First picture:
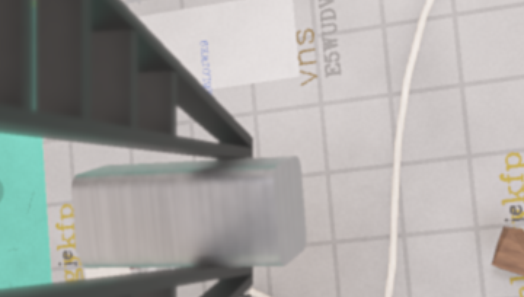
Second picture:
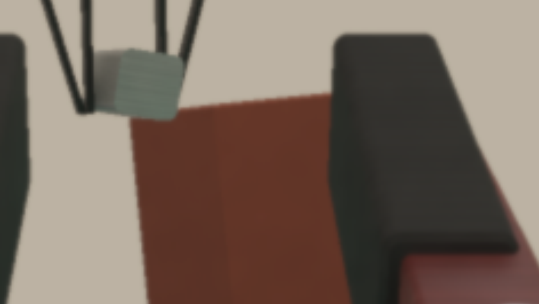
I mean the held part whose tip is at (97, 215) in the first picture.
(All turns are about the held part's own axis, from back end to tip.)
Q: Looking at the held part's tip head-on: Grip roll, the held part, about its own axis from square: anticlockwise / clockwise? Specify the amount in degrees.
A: clockwise, 11°
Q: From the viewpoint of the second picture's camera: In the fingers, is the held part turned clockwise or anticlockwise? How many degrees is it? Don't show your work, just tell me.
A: clockwise, 11°
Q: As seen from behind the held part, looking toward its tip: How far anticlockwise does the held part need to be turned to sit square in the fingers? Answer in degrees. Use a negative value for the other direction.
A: -11
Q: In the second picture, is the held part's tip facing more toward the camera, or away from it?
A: toward
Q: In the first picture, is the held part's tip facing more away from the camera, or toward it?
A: away
